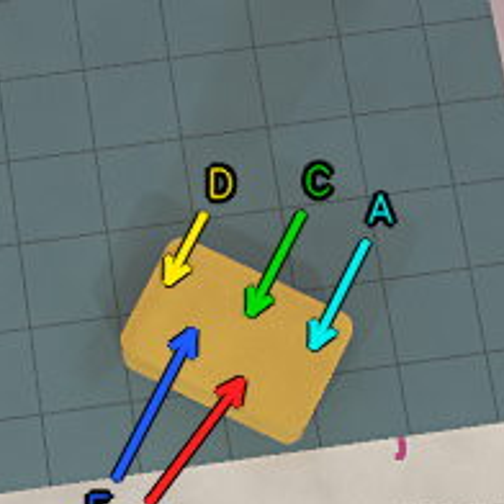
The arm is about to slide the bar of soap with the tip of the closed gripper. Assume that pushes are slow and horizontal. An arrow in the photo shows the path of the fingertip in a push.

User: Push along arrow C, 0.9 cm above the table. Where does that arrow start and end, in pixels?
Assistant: From (301, 214) to (250, 312)

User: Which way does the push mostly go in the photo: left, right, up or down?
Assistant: down

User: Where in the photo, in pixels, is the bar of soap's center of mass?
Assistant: (235, 341)

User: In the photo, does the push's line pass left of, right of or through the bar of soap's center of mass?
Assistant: Through it

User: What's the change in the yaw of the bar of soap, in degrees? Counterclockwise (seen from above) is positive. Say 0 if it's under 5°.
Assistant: 0
